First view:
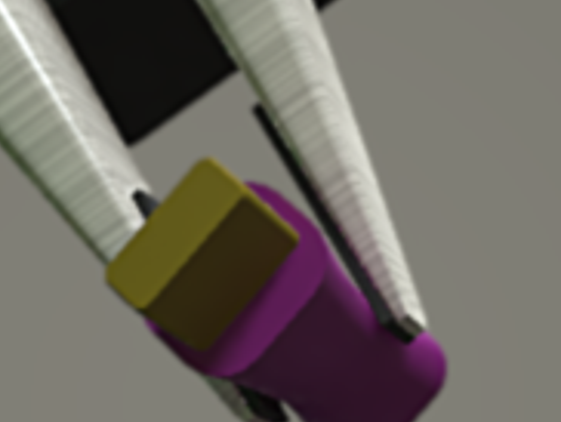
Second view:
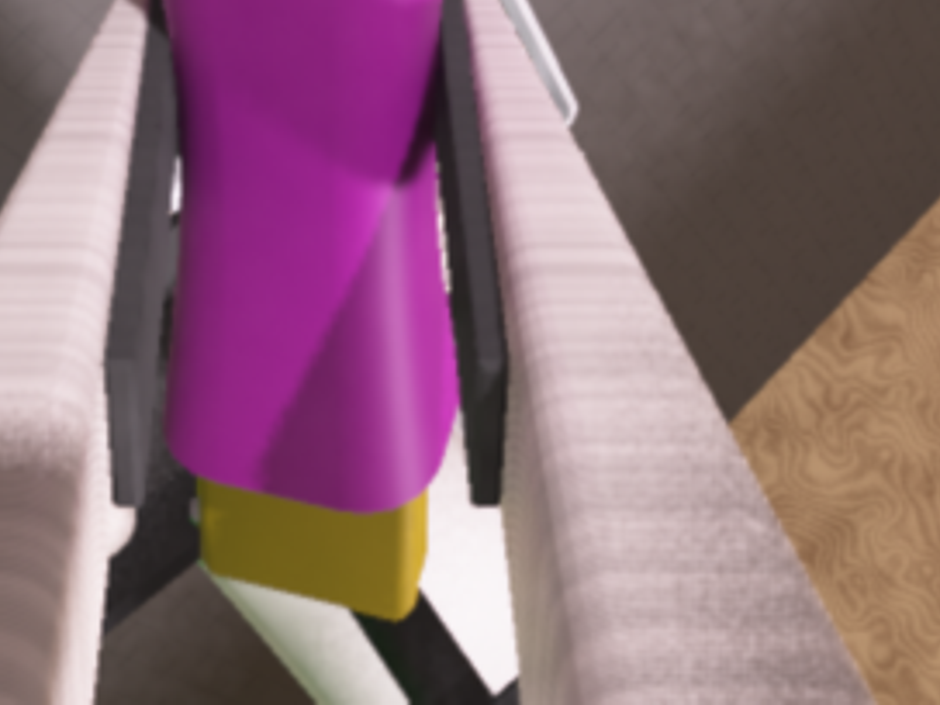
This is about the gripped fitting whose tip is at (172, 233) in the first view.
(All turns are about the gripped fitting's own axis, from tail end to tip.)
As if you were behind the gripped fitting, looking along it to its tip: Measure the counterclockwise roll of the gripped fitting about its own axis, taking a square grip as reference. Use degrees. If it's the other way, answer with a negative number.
-16

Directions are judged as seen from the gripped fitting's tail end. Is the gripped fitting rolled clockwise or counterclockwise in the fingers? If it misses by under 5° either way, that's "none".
clockwise
